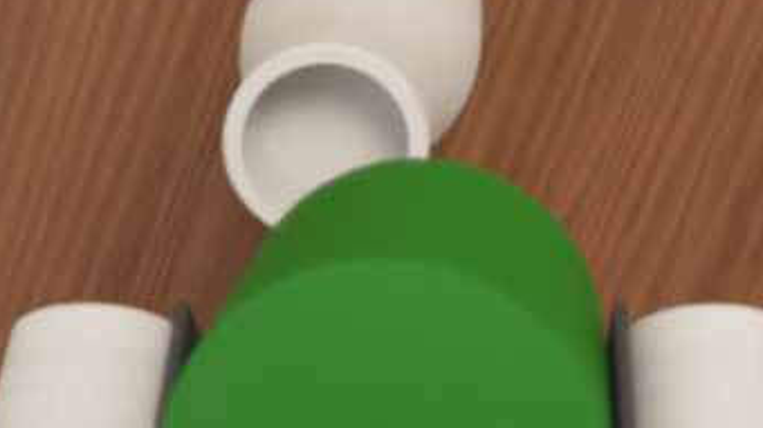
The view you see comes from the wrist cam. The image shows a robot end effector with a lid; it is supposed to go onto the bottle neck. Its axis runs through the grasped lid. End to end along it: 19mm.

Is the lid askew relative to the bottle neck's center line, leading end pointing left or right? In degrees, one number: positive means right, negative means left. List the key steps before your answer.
Leading end at (419, 337)
10 mm back along its center line: (402, 405)
If it were straight, that would be at (412, 411)
The difference has a component of 10.5 px left
At about 14.82 px/mm, that's 10.5 / 14.82 = 0.7 mm
Its back end leans asin(0.7 / 10) = 4° that way, so its leading end points right
So: 4
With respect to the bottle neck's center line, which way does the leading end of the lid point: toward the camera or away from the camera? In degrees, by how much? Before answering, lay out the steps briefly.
Leading end at (419, 337)
10 mm back along its center line: (402, 405)
If it were straight, that would be at (412, 411)
The difference has a component of 3.4 px toward the camera
At about 14.2 px/mm, that's 3.4 / 14.2 = 0.2 mm
Its back end leans asin(0.2 / 10) = 1° that way, so its leading end points away from the camera
So: 1° away
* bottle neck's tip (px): (325, 144)
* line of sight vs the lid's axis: 26°
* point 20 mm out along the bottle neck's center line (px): (298, 220)
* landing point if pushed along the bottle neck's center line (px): (440, 145)
